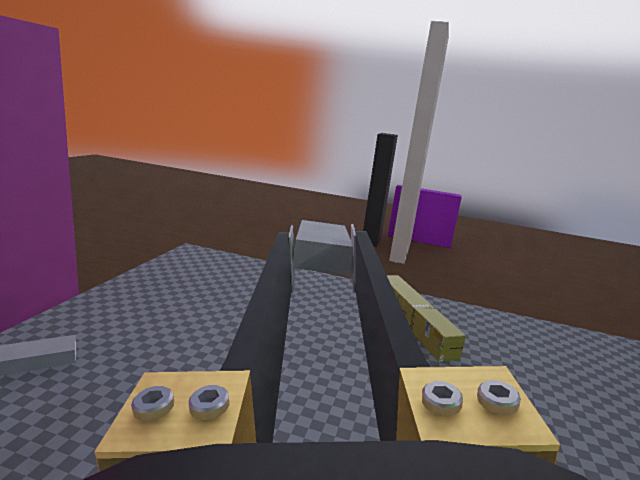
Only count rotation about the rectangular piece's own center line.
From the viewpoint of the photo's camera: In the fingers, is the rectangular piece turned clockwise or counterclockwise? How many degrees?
clockwise, 9°

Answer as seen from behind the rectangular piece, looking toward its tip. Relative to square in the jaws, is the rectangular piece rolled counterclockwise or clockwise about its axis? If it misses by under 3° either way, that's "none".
clockwise

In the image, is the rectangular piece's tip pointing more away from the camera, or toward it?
away

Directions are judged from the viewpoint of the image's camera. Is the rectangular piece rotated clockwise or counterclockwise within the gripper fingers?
clockwise
